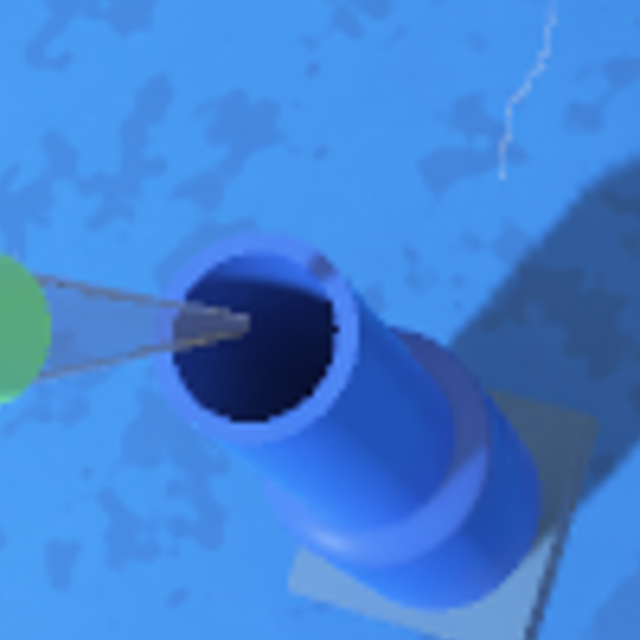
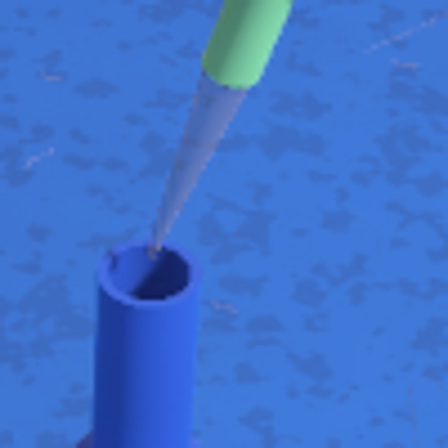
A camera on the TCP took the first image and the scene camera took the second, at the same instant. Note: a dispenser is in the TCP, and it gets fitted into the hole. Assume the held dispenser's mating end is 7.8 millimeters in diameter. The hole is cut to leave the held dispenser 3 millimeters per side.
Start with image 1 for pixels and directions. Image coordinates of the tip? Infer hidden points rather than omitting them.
[240, 324]
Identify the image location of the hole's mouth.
[253, 336]
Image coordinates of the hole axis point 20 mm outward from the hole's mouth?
[178, 270]
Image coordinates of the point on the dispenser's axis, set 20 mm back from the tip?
[133, 325]
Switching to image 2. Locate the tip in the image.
[150, 253]
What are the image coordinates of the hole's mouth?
[149, 272]
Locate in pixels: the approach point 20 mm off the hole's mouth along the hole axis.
[154, 179]
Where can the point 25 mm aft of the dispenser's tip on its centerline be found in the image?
[196, 145]
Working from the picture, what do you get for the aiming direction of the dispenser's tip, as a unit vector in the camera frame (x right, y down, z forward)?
[-0.25, 0.65, 0.72]
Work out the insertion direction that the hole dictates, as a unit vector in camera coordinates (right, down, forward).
[0.01, 0.72, 0.70]
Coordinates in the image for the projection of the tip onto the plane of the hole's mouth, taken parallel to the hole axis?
[149, 272]
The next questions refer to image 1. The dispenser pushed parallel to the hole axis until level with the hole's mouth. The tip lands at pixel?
[254, 336]
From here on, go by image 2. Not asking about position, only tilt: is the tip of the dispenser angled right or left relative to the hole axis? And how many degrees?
15 degrees left
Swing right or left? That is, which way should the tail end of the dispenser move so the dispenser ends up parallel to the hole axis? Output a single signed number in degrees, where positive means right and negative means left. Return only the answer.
-15
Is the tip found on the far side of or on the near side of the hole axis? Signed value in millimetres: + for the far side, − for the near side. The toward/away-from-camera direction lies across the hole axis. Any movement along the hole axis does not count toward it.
0.0
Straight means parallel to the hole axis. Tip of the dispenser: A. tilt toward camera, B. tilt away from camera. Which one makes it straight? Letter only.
A
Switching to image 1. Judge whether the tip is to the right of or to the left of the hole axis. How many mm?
0.1 mm right
